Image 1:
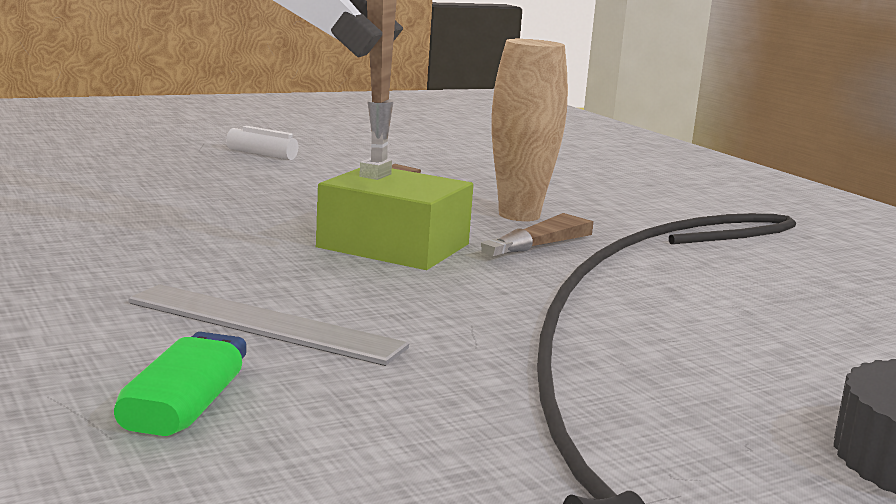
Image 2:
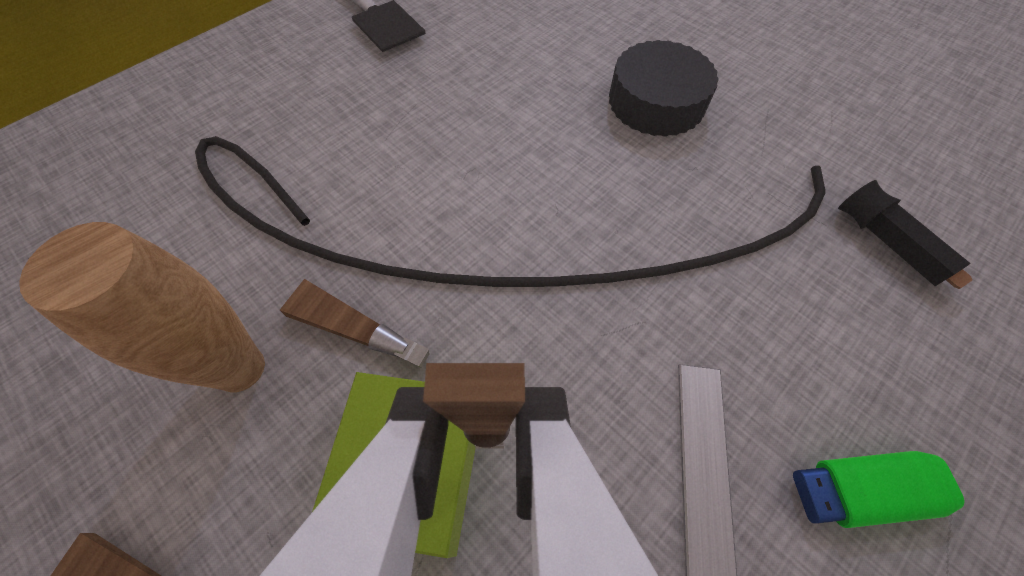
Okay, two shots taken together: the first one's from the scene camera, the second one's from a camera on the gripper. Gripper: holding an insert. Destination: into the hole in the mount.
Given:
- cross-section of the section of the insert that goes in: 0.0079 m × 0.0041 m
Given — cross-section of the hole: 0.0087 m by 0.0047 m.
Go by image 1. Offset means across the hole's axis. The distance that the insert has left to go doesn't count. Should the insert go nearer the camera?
No
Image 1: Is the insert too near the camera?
Yes
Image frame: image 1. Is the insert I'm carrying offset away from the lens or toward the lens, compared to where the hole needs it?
It's offset toward the lens.
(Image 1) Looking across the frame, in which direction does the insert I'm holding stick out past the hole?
To the right.
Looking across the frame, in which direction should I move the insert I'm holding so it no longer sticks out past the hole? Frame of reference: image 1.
To the left.
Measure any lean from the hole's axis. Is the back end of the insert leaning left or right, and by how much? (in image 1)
Left, 2.1°
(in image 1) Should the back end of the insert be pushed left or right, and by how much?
Right, 2.1°
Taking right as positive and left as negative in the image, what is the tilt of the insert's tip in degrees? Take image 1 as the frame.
2.1°
